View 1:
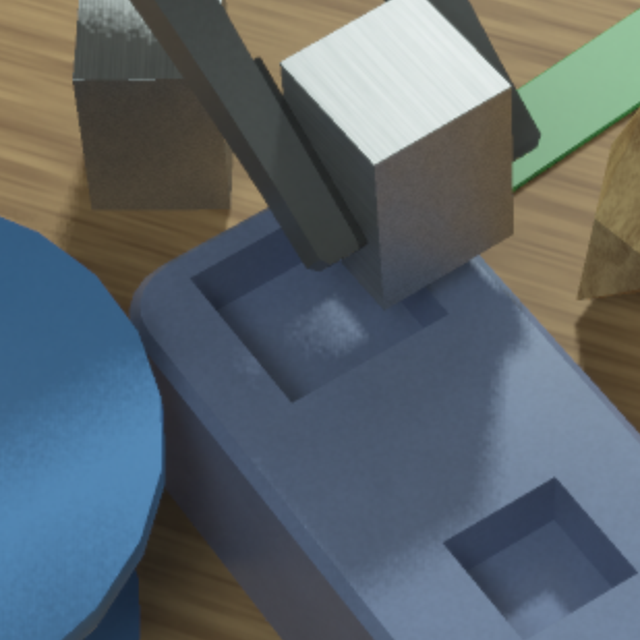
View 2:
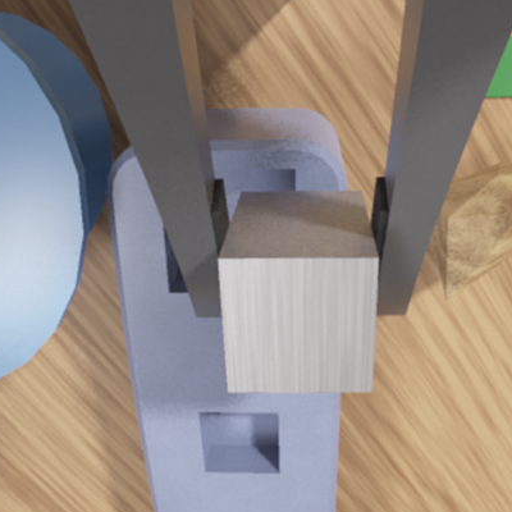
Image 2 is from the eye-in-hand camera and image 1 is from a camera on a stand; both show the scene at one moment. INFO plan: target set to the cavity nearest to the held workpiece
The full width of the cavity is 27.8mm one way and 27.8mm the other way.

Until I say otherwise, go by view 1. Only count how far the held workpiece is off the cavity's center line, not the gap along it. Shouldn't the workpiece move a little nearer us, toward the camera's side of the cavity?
Yes
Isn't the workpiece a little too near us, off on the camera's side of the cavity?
No
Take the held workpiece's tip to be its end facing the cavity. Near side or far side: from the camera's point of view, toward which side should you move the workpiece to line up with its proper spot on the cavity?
Near side
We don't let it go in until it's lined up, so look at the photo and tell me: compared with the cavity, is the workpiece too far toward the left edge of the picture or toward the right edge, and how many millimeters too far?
Toward the right edge, 13.1 mm
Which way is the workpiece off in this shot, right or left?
It's off to the right.
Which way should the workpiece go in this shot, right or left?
It should go left.
